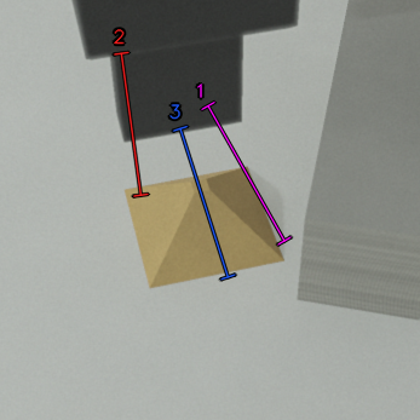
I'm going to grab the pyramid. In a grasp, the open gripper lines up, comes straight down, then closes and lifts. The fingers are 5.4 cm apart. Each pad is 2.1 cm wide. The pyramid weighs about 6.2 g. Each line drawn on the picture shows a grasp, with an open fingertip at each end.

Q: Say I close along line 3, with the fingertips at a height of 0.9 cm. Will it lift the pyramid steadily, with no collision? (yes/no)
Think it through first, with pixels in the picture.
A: Open fingertips: (180, 128) and (227, 277)
Way in: clear.
The fingers overlap it by 0.6 cm from their tips.
They meet a corner or a slope.
That's too steep for friction to hold.
Answer: no
